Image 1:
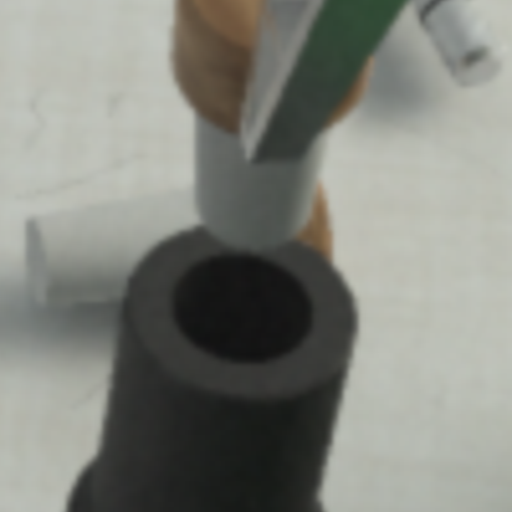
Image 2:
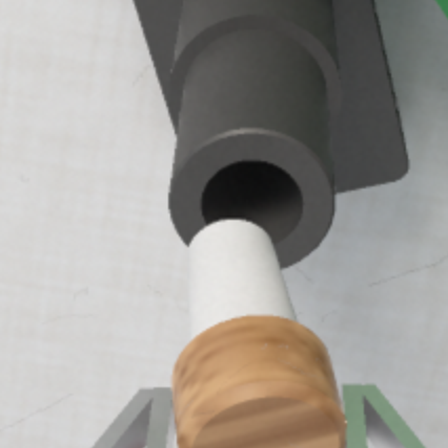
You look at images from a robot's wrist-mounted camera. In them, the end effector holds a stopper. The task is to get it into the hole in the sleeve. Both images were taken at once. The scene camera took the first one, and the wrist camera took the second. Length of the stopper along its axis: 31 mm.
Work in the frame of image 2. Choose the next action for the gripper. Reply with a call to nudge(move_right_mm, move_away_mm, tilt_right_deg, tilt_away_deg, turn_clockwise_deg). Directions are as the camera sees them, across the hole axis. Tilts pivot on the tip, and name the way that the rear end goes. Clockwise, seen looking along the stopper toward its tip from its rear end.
nudge(2.2, -0.2, -8, -5, 0)

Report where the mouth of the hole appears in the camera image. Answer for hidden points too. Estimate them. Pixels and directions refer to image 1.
(242, 308)

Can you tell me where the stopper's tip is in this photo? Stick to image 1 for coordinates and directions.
(253, 200)

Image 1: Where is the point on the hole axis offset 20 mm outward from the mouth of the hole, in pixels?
(274, 148)

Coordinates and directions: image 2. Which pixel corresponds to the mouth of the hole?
(252, 205)

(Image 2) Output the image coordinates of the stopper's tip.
(230, 255)

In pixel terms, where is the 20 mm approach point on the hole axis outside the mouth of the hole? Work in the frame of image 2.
(249, 298)

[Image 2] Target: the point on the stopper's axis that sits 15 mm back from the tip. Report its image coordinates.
(245, 342)

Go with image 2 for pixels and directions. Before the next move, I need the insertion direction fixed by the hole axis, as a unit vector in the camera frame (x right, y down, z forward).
[-0.02, -0.49, 0.87]

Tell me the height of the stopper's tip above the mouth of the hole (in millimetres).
11

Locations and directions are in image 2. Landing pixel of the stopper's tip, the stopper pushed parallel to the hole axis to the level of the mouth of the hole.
(233, 206)

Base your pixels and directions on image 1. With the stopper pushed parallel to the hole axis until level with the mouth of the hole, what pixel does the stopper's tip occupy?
(236, 287)

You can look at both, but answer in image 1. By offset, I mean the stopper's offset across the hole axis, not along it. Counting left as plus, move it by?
-1 mm
